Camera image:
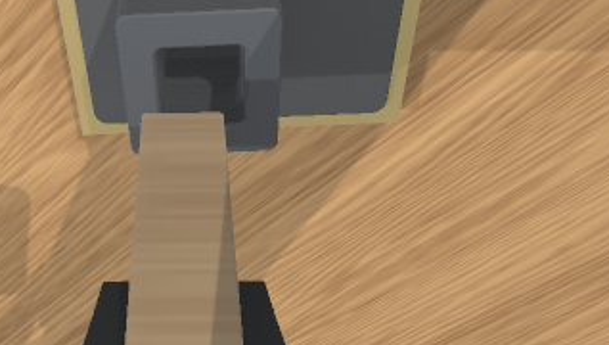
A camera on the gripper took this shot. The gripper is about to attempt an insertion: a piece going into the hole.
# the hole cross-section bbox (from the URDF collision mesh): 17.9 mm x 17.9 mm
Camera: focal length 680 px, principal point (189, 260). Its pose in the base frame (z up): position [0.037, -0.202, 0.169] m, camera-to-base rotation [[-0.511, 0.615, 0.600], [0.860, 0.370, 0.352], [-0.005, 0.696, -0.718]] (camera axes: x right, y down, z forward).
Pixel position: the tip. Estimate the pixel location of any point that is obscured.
(182, 145)
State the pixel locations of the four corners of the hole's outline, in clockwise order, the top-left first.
(154, 50), (245, 46), (245, 124), (161, 128)
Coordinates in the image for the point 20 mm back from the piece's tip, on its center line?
(183, 209)
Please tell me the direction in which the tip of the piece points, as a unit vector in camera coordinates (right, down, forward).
[-0.01, -0.70, 0.72]
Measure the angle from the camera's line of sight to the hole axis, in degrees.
30.0
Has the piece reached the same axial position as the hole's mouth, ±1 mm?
No
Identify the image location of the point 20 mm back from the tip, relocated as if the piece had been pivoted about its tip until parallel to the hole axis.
(181, 209)
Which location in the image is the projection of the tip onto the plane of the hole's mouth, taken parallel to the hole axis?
(183, 115)
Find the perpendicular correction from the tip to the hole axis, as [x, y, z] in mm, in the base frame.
[-7.2, 0.1, 0.0]
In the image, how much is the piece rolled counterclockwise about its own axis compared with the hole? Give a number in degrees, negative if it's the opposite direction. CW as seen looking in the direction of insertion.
-3.0
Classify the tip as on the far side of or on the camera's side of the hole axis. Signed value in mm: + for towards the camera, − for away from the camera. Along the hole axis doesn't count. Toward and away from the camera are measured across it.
-6.2
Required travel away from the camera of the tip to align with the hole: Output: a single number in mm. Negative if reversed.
-6.2
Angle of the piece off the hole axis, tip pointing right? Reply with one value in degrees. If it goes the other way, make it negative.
-0.9
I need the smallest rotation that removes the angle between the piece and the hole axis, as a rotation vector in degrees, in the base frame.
[1, 0, 0]
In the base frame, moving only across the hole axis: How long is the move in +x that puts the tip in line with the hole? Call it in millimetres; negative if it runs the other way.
-7.2
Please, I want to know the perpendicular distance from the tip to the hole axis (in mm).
7.2
